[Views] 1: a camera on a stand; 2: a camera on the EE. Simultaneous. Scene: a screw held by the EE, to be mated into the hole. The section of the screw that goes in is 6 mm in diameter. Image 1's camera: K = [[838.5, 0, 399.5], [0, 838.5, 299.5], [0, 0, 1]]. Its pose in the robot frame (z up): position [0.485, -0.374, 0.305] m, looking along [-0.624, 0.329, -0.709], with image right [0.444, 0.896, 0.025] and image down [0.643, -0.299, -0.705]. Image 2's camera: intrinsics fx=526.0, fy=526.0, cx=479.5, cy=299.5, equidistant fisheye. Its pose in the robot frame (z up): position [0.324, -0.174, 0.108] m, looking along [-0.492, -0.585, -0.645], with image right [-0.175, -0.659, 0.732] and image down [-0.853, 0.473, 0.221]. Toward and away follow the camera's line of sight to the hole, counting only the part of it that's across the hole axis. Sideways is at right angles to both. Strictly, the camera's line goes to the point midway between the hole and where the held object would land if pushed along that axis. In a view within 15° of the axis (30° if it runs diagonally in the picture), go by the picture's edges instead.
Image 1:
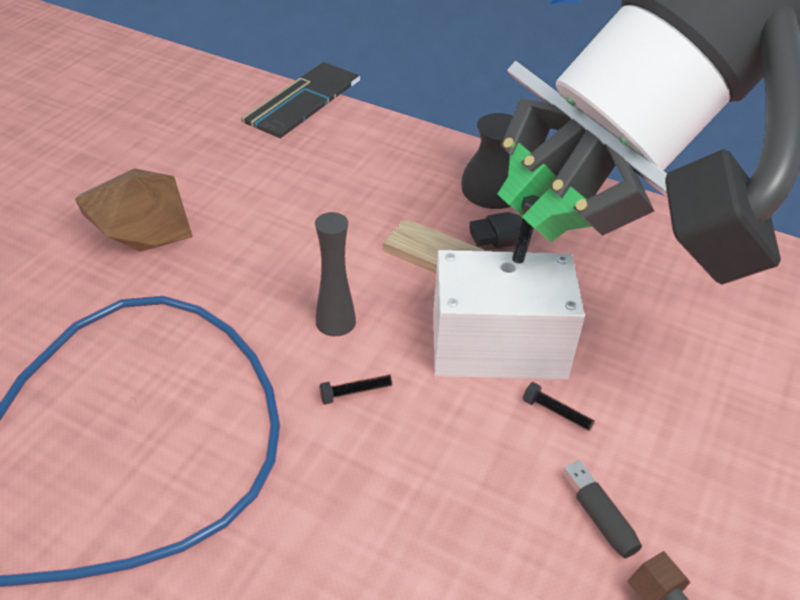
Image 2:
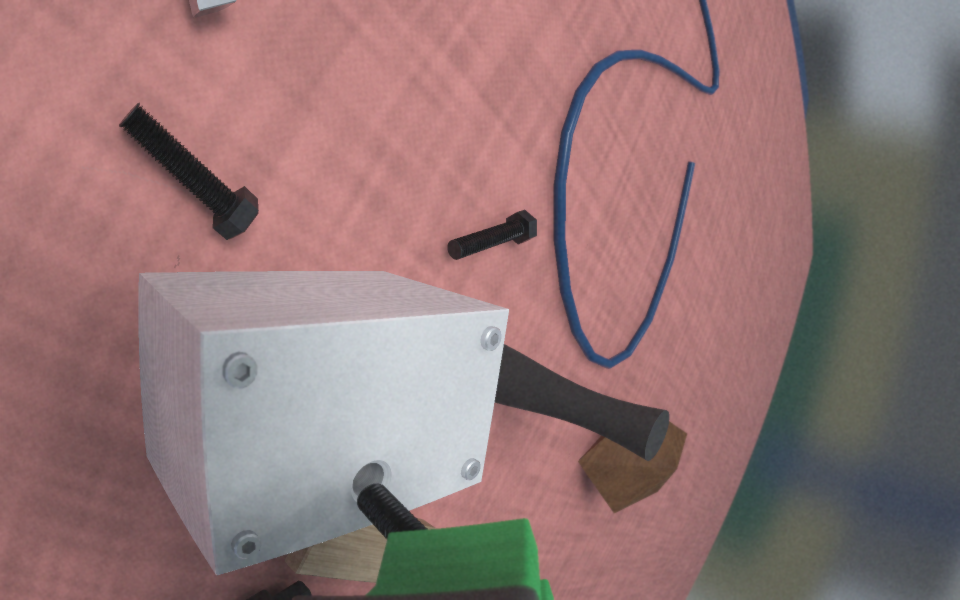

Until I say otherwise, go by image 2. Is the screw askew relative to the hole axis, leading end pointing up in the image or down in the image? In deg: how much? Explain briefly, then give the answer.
Leading end at (371, 496)
10 mm back along its center line: (403, 531)
If it were straight, that would be at (409, 525)
The difference has a component of 7.5 px down in the image
At about 6.19 px/mm, that's 7.5 / 6.19 = 1.2 mm
Its rear end leans asin(1.2 / 10) = 7° that way, so its leading end points up in the image
Final answer: up, 7 degrees
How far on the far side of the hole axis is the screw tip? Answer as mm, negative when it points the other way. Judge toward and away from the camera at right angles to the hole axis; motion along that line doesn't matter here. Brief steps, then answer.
Image 2: leading end at (371, 496), hole at (371, 482)
Image 1: leading end at (517, 260), hole at (508, 266)
Let g be the gap along the axis, d the offset away from image 2's camera, and s the offset downward in image 2
s ≈ 2.1 mm
In image 2 it looks 1.4 mm out along the axis: 0.75 g + 0.66 d - 0.01 s = 1.4
In image 1 it looks 3.9 mm across the axis (right is positive): -0.83 d + 0.56 s = 3.9
Solving: g = 4.8 mm, d = -3.3 mm
Final answer: -3.3
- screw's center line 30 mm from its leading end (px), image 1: (533, 206)
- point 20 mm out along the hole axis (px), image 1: (513, 233)
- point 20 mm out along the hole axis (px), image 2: (449, 538)
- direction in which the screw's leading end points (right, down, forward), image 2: [-0.65, -0.29, 0.71]
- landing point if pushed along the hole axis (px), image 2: (354, 484)
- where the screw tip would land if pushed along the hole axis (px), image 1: (516, 267)
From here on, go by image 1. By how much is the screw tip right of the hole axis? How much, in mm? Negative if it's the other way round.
3.9
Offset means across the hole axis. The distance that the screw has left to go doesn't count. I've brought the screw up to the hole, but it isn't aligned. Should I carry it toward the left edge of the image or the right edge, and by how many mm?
The left edge, 3.9 mm
